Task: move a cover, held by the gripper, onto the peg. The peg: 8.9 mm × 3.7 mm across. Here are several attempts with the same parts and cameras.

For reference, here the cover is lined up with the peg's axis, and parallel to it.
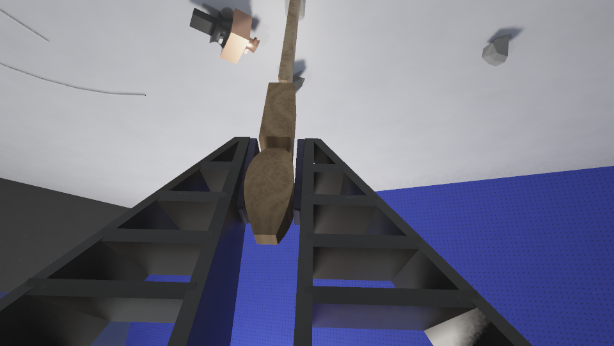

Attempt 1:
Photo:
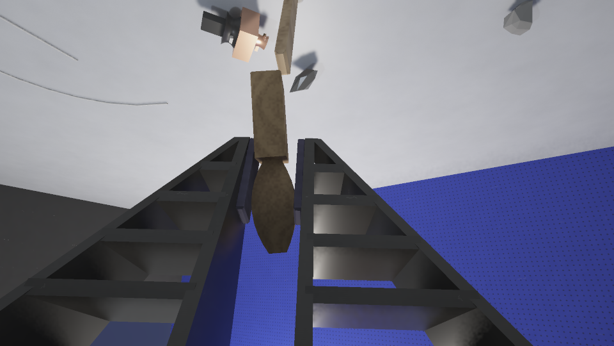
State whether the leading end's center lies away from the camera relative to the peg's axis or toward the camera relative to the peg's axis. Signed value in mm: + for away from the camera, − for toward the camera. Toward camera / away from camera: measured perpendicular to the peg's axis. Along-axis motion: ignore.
-3.1
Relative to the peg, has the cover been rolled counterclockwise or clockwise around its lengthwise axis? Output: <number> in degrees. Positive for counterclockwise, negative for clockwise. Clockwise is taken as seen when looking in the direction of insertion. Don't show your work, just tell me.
-7
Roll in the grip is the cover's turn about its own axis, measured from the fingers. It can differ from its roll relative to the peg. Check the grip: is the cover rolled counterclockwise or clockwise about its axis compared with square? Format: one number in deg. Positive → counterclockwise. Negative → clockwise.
-2
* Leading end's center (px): (268,81)
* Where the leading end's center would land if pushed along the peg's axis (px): (273,52)

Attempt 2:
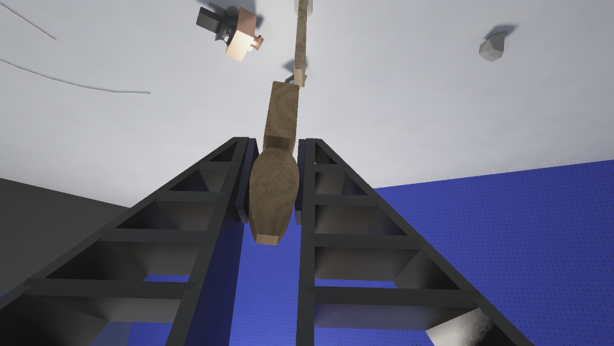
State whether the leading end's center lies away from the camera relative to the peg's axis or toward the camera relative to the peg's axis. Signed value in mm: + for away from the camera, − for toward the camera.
-1.8
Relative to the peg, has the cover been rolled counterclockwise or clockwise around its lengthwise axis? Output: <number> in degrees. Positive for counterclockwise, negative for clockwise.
-10
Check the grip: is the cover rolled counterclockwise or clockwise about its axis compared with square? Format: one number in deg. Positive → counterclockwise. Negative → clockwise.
-10
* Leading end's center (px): (283,100)
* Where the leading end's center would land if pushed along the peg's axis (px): (286,72)

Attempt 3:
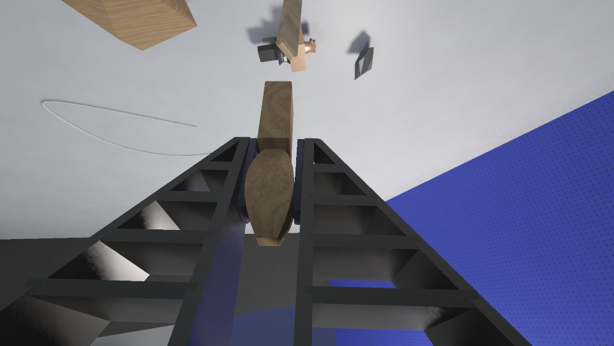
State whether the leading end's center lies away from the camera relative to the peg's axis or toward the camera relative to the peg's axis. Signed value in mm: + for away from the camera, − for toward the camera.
-0.1
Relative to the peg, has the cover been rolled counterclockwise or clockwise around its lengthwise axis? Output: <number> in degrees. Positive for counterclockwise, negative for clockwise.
-36
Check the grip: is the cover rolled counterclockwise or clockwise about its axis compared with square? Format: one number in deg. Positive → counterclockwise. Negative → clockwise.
0
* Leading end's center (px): (280,98)
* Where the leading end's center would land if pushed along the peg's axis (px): (286,50)

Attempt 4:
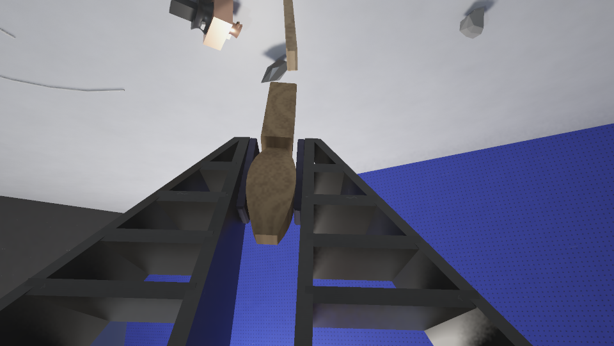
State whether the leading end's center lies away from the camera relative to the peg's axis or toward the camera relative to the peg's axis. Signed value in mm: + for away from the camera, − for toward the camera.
3.3
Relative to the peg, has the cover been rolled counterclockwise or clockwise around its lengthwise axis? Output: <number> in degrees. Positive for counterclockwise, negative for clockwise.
-4
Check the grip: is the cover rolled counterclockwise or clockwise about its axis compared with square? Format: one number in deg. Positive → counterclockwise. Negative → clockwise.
-4
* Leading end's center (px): (283,100)
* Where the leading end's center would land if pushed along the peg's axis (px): (282,70)

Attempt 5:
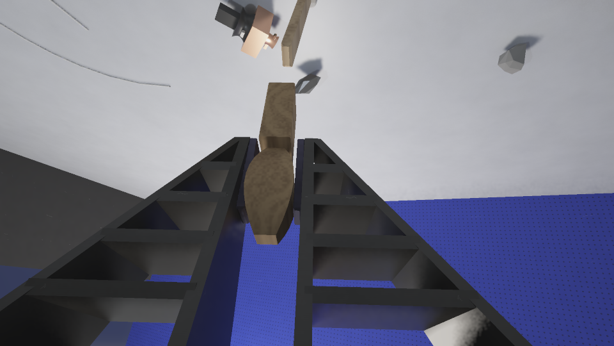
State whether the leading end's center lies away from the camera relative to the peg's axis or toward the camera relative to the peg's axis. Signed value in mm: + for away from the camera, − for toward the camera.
2.1
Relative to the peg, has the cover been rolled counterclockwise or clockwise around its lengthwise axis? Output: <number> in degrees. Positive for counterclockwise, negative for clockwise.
0
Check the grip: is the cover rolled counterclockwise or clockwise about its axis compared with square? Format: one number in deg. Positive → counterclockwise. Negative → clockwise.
0
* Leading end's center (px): (283,100)
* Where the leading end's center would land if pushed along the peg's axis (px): (293,64)

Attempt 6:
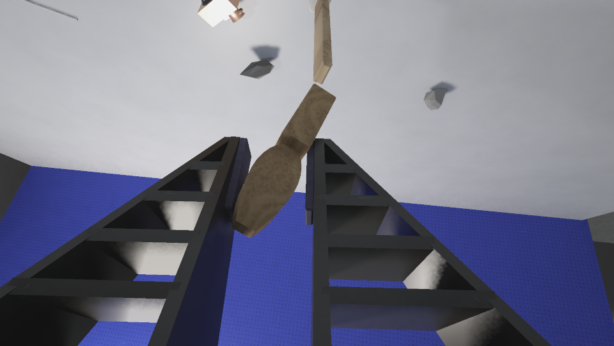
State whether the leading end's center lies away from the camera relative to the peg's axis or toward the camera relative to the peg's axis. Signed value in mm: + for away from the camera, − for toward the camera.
-0.8
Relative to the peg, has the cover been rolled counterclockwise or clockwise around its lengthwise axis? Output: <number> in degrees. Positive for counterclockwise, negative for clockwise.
-1
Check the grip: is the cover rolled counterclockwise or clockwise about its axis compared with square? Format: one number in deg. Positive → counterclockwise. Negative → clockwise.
-24
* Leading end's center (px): (316,104)
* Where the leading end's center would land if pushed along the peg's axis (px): (316,72)

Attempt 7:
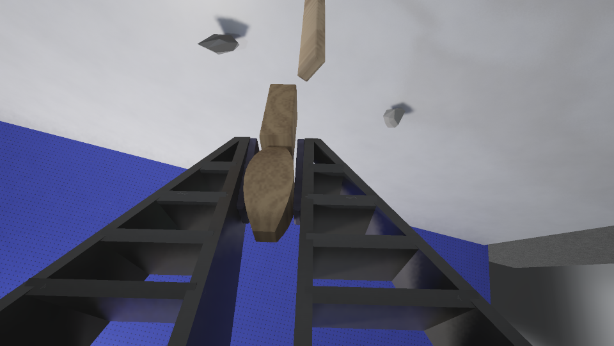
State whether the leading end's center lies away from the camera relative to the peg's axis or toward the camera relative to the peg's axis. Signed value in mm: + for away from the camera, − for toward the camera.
10.9
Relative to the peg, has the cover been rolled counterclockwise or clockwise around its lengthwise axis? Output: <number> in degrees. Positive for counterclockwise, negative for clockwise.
37
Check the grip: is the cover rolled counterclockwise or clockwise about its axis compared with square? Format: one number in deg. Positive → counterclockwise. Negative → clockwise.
0
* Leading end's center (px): (284,102)
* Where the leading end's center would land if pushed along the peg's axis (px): (285,98)
